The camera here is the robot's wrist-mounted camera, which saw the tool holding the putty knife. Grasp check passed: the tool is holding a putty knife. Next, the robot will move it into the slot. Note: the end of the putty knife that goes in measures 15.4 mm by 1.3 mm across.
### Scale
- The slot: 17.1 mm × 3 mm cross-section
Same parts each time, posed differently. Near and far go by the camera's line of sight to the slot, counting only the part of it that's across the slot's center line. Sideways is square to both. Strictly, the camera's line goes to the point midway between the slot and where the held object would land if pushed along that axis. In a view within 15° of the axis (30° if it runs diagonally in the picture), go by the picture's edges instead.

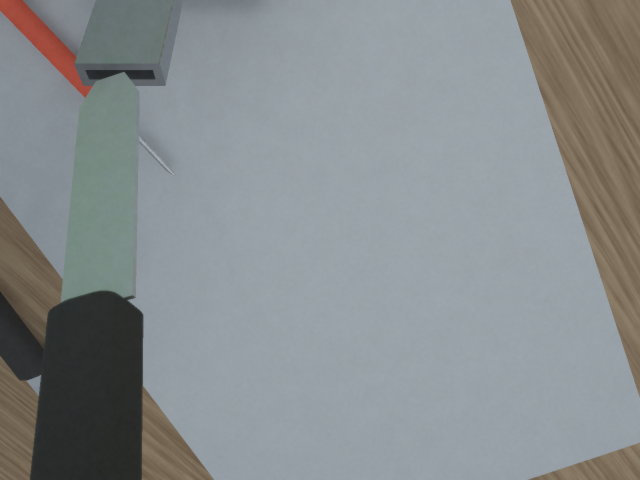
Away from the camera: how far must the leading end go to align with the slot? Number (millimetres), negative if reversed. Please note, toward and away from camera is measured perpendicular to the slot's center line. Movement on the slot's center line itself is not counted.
+0.6
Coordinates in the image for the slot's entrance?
(120, 74)

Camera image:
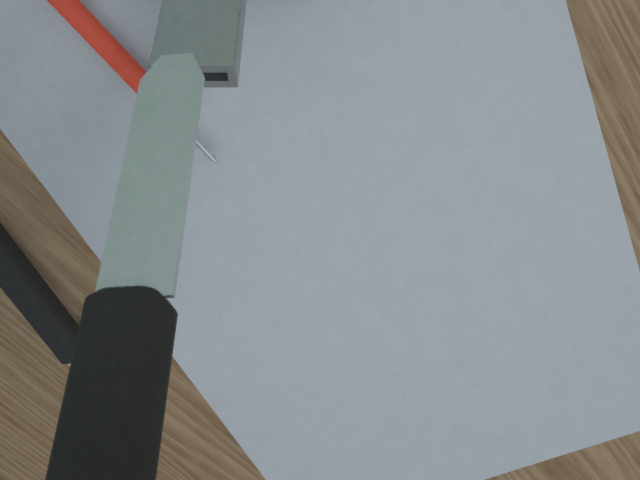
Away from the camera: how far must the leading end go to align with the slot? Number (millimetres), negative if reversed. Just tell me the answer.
+6.1
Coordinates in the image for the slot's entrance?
(194, 76)

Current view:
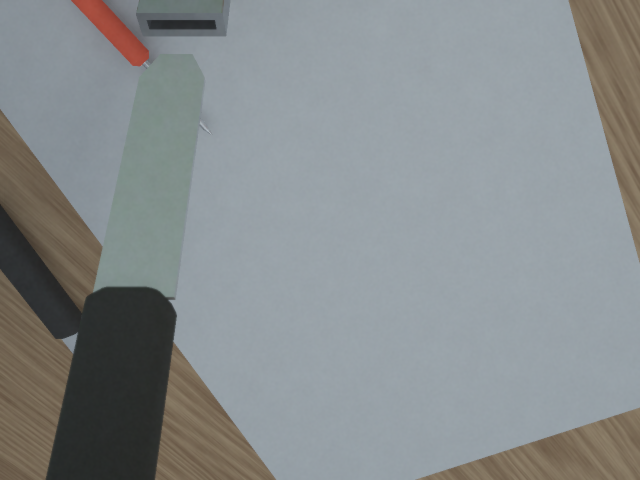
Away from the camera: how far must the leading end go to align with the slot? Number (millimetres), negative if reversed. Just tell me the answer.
0.0
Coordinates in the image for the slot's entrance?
(181, 24)

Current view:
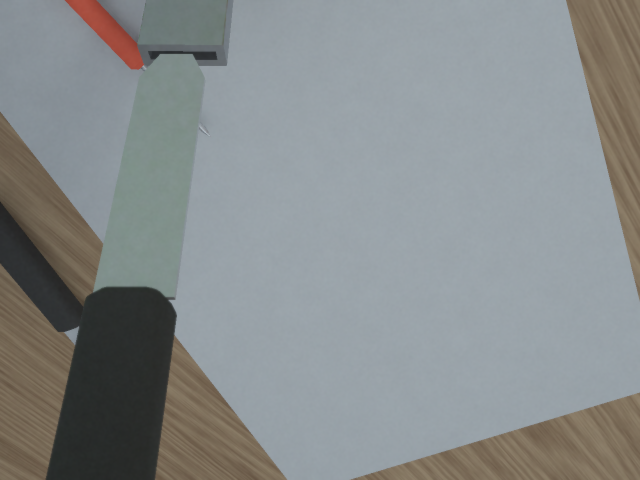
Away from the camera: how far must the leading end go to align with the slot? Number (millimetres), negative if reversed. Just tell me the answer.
+4.9
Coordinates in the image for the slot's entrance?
(182, 55)

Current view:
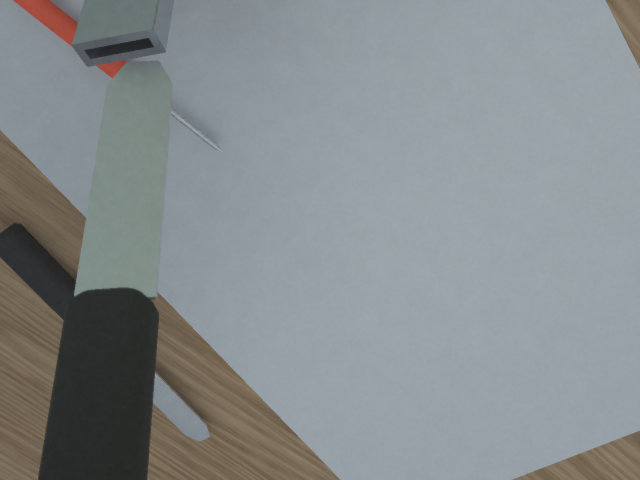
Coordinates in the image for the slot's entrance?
(119, 48)

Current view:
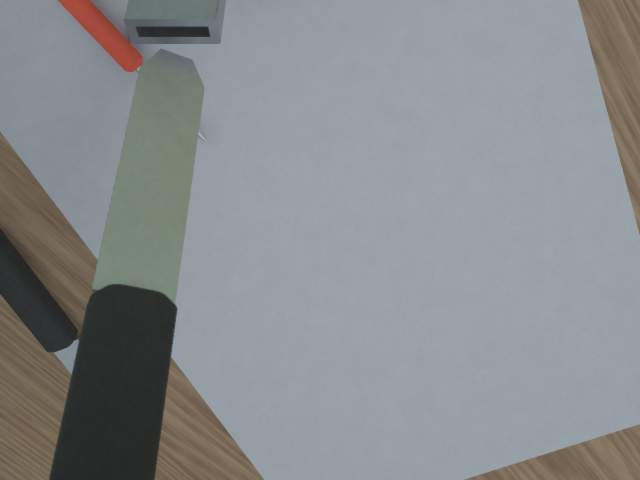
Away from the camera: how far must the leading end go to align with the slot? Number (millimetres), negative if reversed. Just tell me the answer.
-5.3
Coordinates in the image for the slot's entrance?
(173, 31)

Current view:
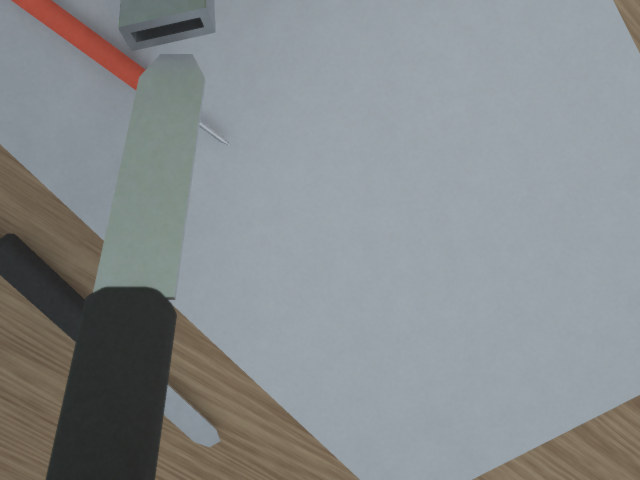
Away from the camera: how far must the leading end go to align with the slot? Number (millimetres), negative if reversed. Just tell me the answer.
-4.8
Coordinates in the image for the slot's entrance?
(167, 29)

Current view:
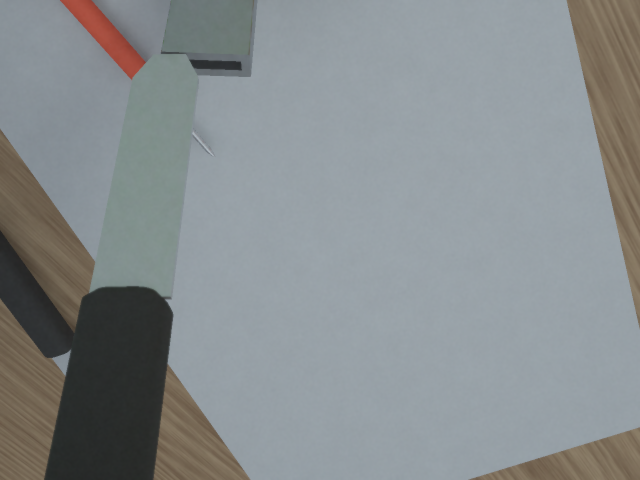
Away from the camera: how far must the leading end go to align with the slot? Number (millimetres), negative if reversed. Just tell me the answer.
+0.8
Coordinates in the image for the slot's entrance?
(206, 64)
